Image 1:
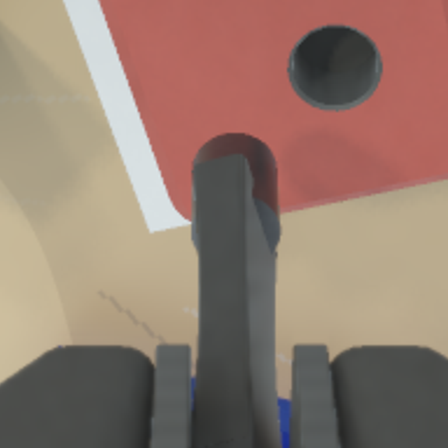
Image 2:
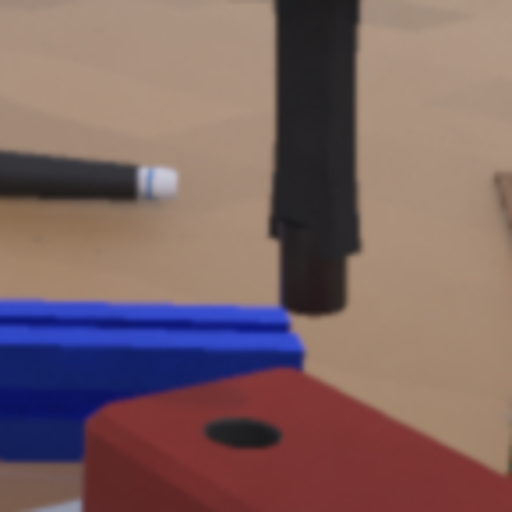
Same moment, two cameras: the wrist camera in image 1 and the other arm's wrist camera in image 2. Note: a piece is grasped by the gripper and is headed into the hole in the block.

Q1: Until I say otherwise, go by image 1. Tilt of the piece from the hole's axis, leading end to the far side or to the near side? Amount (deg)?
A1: Near side, 1 degree

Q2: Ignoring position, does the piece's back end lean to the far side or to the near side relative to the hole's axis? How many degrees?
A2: Far side, 1 degree

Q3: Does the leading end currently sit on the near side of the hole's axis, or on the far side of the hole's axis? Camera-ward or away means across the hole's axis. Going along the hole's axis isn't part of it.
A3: Far side

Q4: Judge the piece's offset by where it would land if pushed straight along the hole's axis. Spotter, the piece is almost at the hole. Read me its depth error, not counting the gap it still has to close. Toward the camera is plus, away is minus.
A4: -3.7 mm

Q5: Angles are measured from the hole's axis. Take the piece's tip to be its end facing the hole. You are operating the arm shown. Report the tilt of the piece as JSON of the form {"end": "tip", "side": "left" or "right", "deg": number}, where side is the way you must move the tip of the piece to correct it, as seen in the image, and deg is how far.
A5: {"end": "tip", "side": "right", "deg": 5}

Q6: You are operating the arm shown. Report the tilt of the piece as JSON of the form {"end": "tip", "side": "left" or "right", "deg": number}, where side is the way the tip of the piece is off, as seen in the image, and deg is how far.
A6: {"end": "tip", "side": "left", "deg": 5}

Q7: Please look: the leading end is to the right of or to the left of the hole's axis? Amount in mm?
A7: Left, 8.6 mm

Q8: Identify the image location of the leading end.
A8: (234, 167)

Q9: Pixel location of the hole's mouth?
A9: (334, 68)

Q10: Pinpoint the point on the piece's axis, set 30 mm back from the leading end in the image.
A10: (238, 376)

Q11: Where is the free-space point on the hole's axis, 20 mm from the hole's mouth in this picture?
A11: (330, 175)

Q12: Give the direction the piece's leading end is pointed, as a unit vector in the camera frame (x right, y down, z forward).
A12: [0.00, -0.68, 0.74]

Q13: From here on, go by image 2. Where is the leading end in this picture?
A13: (313, 305)

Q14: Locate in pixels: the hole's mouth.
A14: (242, 432)

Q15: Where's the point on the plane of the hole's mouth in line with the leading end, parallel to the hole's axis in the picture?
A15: (301, 416)

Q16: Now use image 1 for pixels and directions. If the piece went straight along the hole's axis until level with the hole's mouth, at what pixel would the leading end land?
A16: (244, 95)
